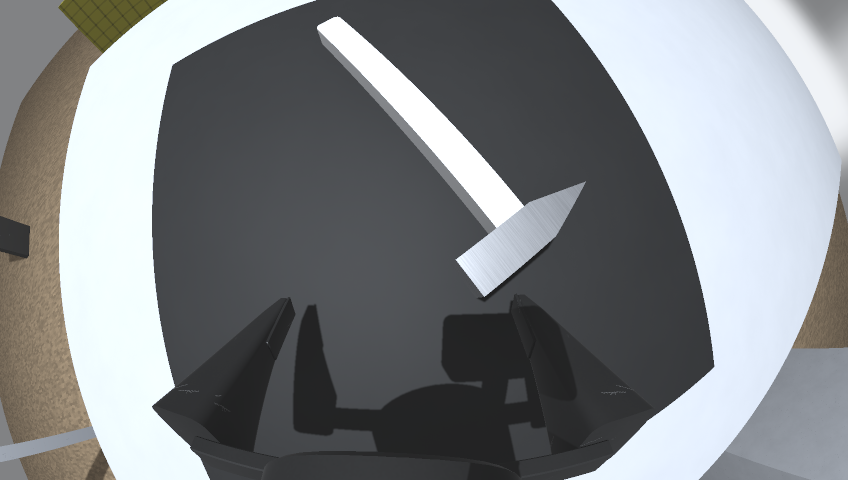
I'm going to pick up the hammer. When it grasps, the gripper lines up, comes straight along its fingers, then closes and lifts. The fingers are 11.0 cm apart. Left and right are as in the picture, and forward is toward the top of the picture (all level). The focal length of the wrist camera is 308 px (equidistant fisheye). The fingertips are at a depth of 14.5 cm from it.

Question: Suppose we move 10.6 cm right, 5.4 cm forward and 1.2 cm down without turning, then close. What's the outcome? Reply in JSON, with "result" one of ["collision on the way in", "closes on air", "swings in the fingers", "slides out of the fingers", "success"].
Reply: {"result": "collision on the way in"}

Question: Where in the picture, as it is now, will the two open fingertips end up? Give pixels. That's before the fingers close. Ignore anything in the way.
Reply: (494, 210) and (644, 212)
